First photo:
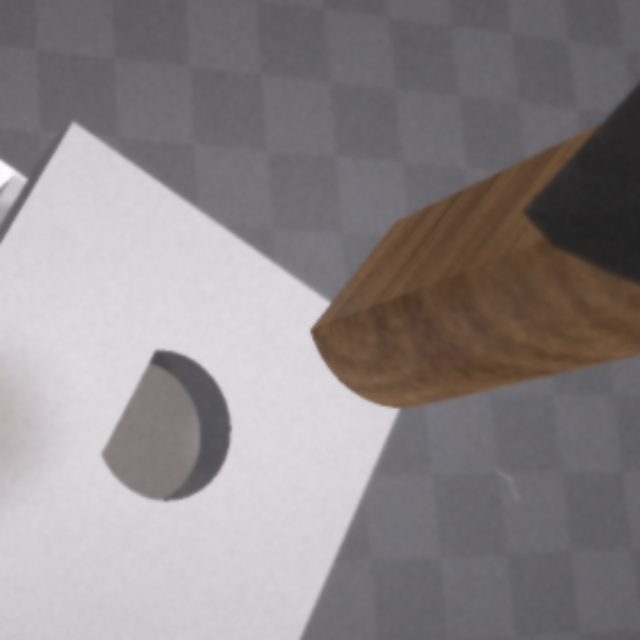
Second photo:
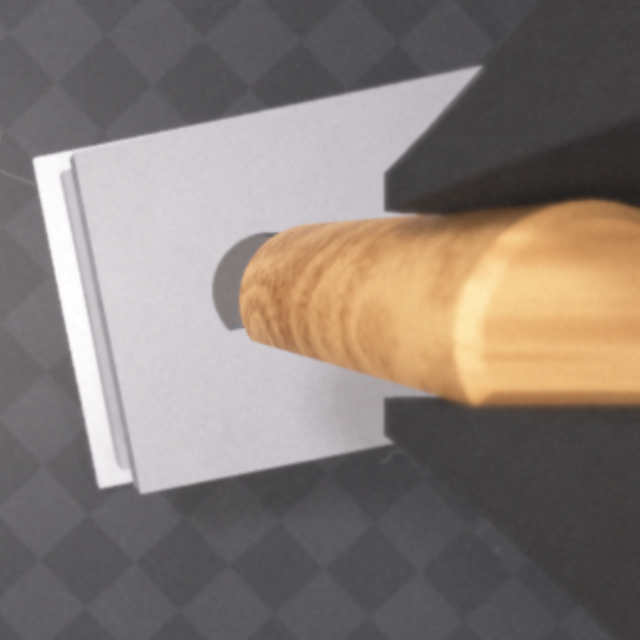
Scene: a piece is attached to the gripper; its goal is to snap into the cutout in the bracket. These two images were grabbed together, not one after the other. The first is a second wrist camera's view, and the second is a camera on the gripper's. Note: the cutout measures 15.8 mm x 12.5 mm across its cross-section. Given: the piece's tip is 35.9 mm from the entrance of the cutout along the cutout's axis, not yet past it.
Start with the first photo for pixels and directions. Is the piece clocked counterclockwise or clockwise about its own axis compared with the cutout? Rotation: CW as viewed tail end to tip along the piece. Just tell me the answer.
Clockwise
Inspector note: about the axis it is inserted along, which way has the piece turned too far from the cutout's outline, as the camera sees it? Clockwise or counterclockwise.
clockwise
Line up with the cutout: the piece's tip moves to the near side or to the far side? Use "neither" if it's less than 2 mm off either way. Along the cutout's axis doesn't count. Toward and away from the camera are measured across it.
Near side
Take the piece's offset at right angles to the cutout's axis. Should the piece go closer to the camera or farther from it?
Closer
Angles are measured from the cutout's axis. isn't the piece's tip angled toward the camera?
no
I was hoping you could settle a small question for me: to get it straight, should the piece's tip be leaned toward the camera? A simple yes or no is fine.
Yes
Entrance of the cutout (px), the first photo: (163, 424)
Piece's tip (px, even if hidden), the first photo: (385, 315)
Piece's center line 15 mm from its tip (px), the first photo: (500, 273)
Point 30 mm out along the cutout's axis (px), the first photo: (318, 386)
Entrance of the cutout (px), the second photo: (269, 289)
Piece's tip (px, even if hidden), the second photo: (310, 298)
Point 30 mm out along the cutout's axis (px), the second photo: (345, 286)
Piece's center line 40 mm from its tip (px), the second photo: (520, 324)
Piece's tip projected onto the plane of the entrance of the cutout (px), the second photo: (227, 298)
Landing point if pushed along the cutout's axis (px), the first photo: (186, 376)
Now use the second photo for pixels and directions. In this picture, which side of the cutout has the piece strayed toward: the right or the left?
It has strayed toward the left.
